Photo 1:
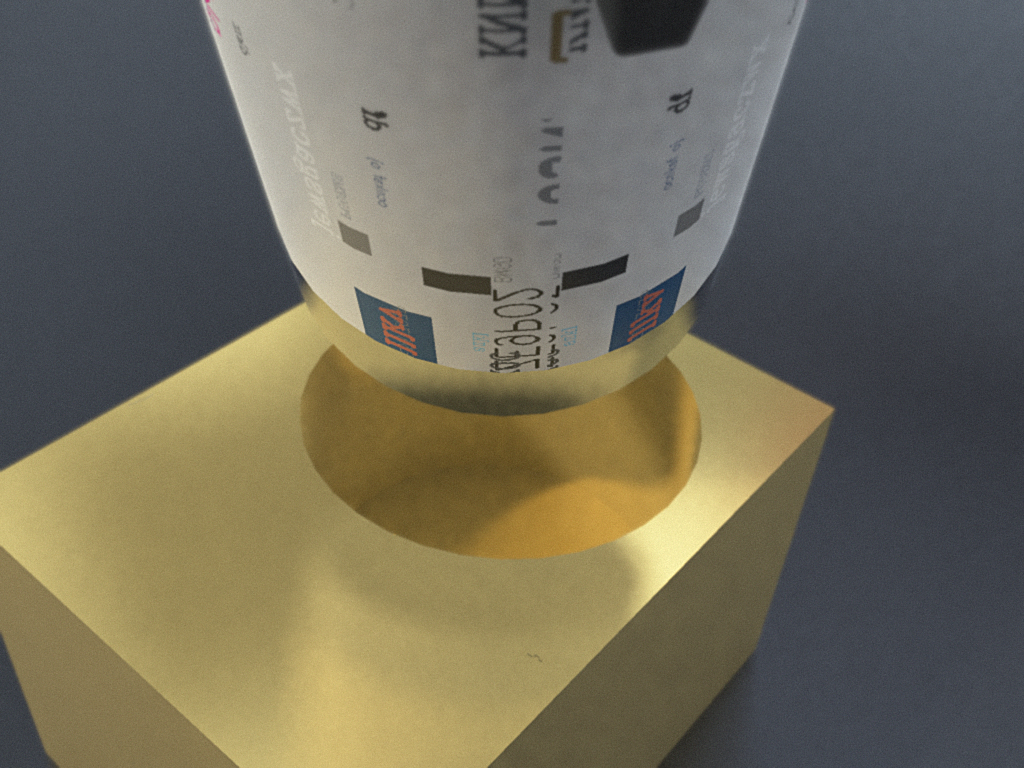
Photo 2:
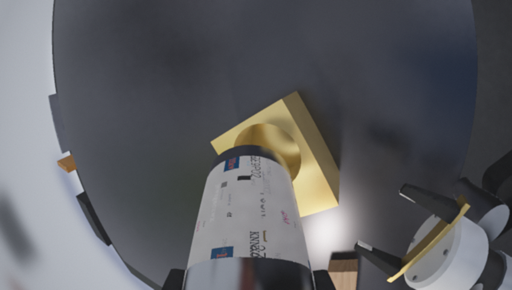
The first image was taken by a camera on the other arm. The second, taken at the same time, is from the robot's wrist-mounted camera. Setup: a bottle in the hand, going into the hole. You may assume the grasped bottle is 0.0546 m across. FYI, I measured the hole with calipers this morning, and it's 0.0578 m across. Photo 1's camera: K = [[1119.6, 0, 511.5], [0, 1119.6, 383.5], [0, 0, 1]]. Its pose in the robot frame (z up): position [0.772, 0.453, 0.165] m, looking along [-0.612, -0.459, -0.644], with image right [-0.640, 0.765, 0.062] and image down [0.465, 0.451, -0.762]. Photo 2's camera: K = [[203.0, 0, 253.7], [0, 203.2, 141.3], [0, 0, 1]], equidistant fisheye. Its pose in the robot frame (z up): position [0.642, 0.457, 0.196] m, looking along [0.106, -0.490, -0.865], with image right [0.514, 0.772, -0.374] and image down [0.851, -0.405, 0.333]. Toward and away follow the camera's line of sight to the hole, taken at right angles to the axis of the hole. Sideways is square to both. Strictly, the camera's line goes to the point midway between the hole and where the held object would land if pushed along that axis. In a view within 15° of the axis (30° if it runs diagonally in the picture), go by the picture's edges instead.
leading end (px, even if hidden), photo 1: x=506, y=227
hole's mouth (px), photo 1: x=502, y=406
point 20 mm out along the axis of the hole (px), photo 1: x=510, y=293
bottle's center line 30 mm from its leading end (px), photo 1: x=505, y=66
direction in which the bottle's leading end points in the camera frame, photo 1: [0.00, 0.43, 0.90]
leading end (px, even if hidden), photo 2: x=249, y=177
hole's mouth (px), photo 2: x=265, y=158
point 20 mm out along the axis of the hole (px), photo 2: x=256, y=169
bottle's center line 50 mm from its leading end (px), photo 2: x=249, y=241
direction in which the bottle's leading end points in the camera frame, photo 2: [-0.01, -0.51, 0.86]
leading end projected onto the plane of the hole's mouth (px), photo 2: x=264, y=159
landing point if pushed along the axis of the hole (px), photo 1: x=493, y=402
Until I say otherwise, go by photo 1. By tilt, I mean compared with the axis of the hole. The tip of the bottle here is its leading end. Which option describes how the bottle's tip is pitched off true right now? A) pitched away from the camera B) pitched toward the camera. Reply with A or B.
A
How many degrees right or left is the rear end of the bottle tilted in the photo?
2.2° left.
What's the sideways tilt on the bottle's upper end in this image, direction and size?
Left, 2.2°
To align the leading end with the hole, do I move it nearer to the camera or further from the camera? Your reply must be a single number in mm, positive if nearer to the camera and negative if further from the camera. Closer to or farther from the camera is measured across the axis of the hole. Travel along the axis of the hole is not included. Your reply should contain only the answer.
1
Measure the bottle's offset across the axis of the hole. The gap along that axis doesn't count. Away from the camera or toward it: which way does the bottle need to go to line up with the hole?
toward
